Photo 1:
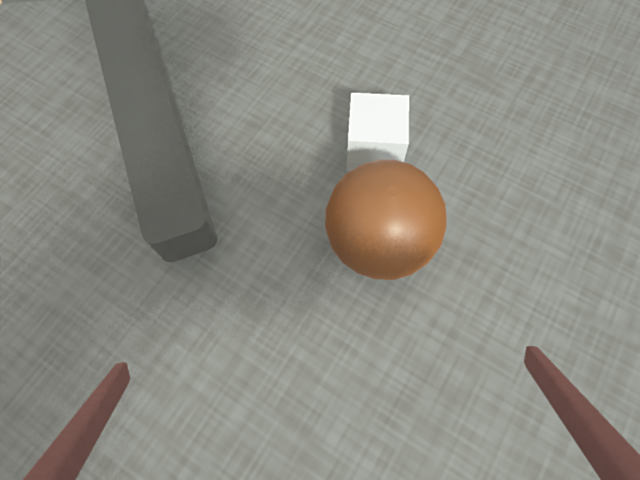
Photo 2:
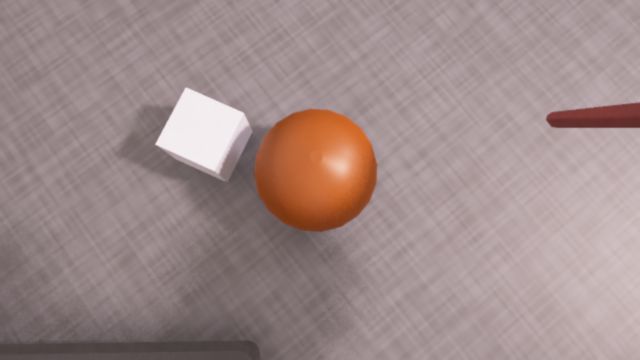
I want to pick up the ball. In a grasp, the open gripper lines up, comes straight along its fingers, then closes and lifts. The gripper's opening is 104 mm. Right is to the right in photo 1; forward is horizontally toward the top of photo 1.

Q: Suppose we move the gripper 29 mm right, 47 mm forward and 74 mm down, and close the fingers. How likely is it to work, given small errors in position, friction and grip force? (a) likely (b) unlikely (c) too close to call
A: b
